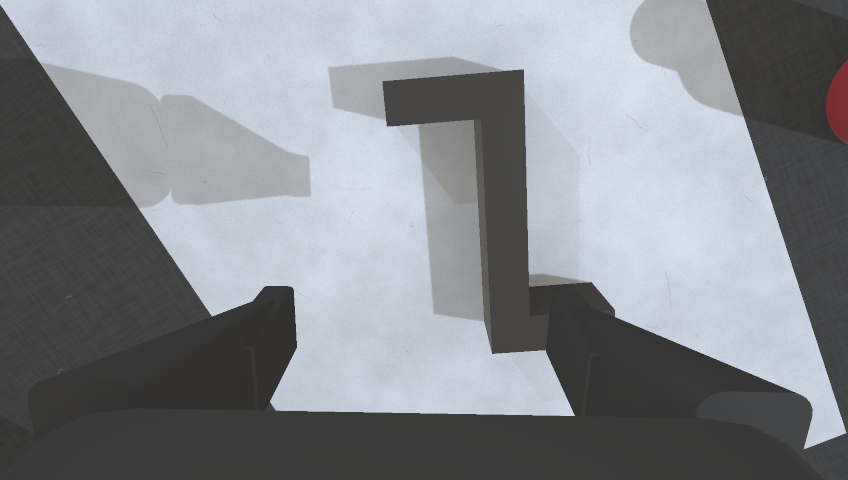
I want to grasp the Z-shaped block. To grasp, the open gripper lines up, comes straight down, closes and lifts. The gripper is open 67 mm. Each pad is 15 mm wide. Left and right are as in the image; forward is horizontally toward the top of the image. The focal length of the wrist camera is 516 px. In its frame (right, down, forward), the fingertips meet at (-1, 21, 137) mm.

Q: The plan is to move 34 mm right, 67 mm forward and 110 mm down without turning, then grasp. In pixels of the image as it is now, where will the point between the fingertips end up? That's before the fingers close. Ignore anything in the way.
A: (502, 69)

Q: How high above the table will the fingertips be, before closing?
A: 9 mm

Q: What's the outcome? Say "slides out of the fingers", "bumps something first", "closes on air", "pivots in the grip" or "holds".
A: bumps something first

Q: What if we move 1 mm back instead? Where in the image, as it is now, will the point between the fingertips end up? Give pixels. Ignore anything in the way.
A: (421, 324)

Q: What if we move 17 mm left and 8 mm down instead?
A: (359, 308)

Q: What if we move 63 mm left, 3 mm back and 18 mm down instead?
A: (213, 302)
